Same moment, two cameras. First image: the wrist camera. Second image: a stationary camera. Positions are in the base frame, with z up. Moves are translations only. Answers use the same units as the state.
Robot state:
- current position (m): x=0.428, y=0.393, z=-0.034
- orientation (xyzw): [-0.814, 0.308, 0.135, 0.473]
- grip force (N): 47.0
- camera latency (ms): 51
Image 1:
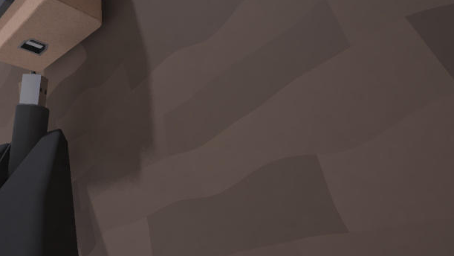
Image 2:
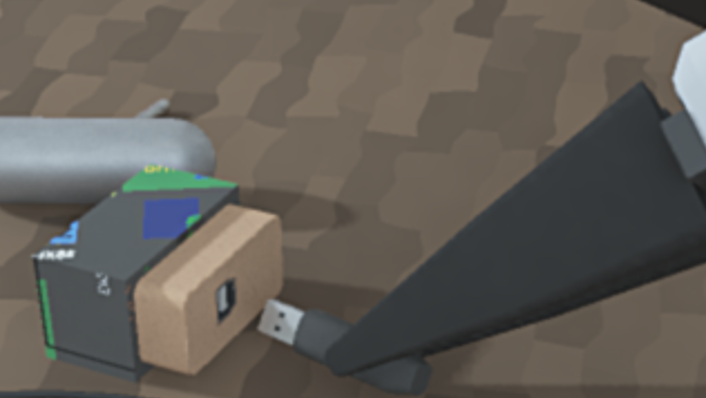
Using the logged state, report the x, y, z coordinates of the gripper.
x=0.428, y=0.393, z=-0.034
